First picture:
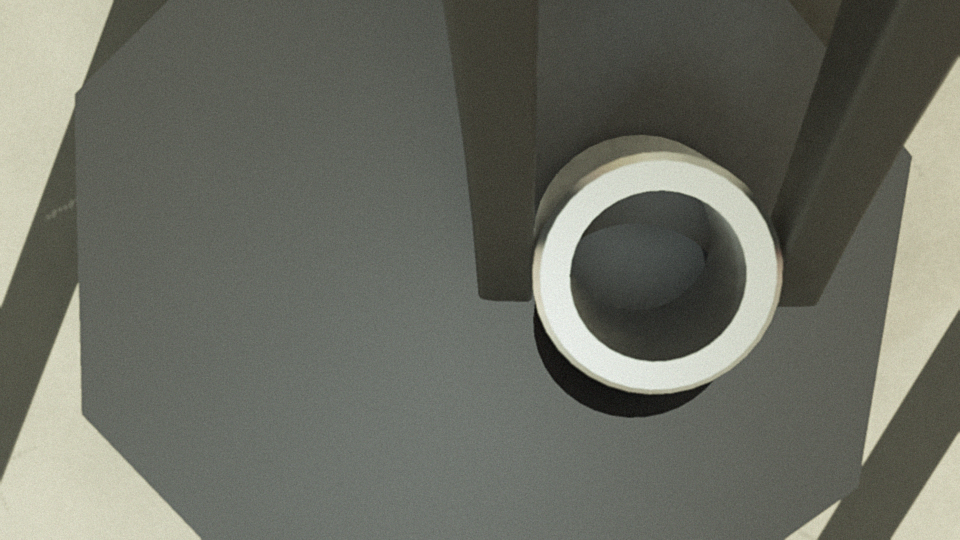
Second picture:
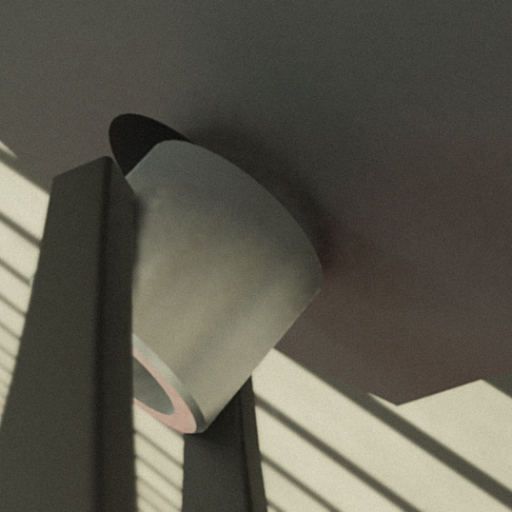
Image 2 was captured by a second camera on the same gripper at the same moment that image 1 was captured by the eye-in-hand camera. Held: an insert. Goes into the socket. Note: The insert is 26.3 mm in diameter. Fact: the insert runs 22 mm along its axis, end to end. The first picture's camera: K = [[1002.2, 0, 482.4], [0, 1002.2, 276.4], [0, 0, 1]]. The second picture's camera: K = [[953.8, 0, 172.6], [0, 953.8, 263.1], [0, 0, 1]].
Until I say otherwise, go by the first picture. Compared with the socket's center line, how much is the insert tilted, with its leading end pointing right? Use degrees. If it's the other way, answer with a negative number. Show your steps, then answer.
Leading end at [636, 239]
20 mm back along its center line: [655, 272]
If it were straight, that would be at [650, 272]
The difference has a component of 4.4 px right
At about 9.37 px/mm, that's 4.4 / 9.37 = 0.5 mm
Its tail end leans asin(0.5 / 20) = 1° that way, so its leading end points left
So: -1
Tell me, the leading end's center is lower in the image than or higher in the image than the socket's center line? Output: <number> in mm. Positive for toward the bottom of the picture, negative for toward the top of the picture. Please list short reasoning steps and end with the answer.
Leading end at [636, 239], socket at [633, 322]
Gap along the axis ≈ 2.4 mm
Pushed straight in, it lands at [635, 235]
Its miss has a component of 87.1 px toward the top of the picture
Scale that way ≈ 7.46 px/mm
Offset = 87.1 / 7.46 = 11.7 mm
So: -11.7
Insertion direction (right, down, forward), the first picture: [0.07, -0.22, 0.97]
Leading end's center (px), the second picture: [233, 223]
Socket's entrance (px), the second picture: [184, 193]
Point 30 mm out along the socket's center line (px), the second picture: [24, 359]
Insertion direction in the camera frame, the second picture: [0.64, -0.69, 0.33]
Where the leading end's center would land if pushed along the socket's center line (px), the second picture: [245, 209]
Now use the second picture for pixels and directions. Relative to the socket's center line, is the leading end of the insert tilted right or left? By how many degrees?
Left, 1°
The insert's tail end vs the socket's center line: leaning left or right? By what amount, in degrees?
Right, 1°
